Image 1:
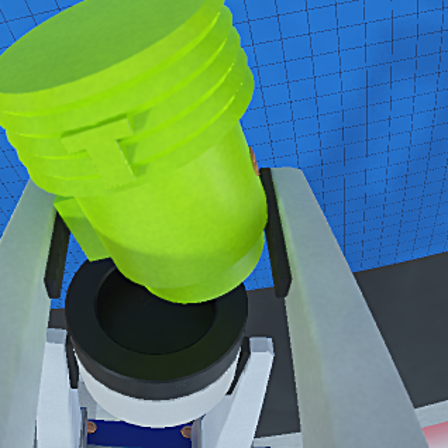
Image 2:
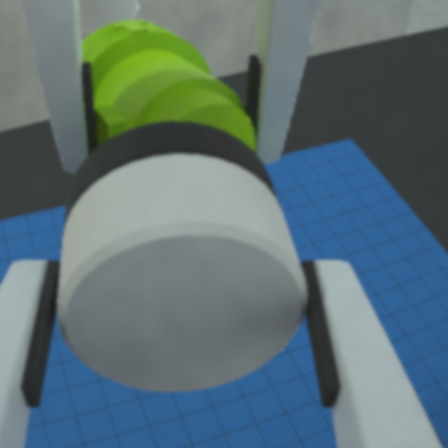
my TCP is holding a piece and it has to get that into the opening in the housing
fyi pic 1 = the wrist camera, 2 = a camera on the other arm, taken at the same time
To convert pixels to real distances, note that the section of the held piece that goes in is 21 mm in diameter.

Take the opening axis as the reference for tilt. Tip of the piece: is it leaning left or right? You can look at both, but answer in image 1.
Right.
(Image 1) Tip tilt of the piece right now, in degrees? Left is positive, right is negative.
-20.7°
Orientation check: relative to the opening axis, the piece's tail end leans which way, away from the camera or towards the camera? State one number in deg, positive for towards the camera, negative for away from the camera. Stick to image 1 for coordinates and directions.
-7.3
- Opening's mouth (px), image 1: x=156, y=300
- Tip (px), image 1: x=202, y=254
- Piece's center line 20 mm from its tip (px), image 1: x=157, y=160
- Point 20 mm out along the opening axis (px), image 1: x=154, y=230
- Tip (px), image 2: x=207, y=157
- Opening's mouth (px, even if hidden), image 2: x=170, y=209
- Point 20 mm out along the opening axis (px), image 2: x=162, y=141
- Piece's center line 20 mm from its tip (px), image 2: x=162, y=119
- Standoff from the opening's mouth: 13.9 mm
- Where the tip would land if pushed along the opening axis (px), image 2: x=218, y=206
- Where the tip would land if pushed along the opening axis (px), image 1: x=199, y=300
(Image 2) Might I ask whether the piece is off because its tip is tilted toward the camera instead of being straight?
Yes
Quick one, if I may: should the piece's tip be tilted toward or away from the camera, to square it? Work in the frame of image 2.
Away
